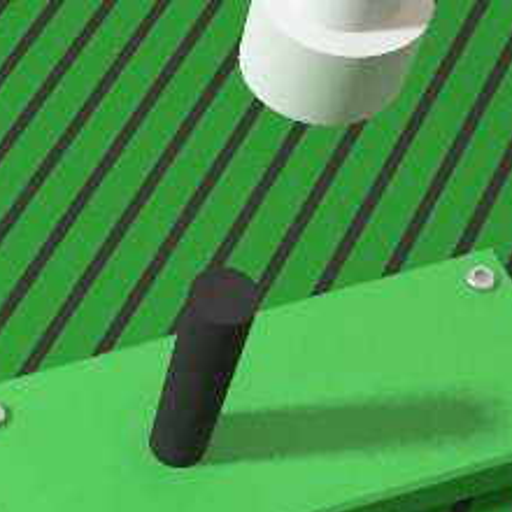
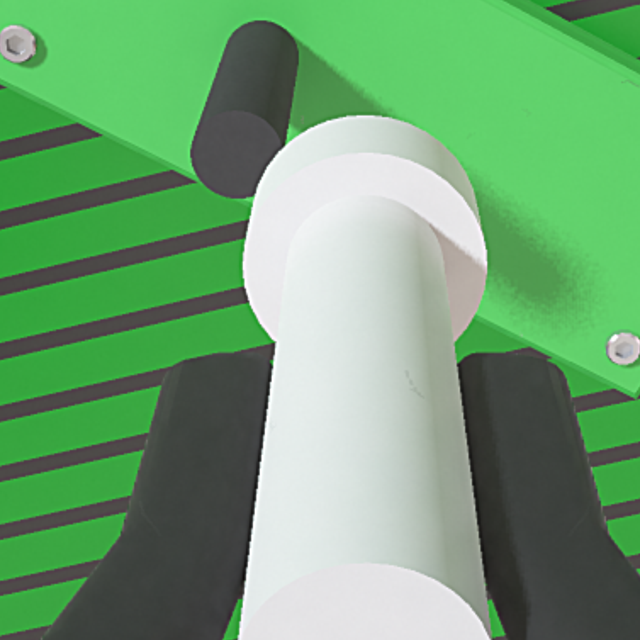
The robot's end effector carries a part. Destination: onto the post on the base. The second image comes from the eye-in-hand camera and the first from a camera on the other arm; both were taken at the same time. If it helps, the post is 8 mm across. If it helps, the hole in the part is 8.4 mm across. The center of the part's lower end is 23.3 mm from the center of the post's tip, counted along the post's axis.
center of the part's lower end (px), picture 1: x=320, y=64
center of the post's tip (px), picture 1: x=224, y=295
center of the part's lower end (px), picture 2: x=365, y=222
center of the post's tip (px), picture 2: x=236, y=155
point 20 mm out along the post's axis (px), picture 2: x=214, y=241
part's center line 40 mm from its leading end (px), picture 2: x=365, y=537
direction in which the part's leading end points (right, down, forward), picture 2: [0.00, -0.36, 0.93]
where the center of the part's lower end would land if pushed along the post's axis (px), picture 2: x=365, y=124
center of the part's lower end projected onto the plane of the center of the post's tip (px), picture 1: x=266, y=224
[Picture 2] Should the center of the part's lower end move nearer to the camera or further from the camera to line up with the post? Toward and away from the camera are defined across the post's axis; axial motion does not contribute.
further
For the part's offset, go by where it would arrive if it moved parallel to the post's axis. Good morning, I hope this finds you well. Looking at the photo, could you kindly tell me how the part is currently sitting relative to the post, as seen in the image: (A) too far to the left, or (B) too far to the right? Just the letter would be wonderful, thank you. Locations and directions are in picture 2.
B
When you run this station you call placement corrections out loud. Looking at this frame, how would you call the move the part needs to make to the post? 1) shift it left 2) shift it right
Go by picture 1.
1
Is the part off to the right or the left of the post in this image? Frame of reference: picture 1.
The right
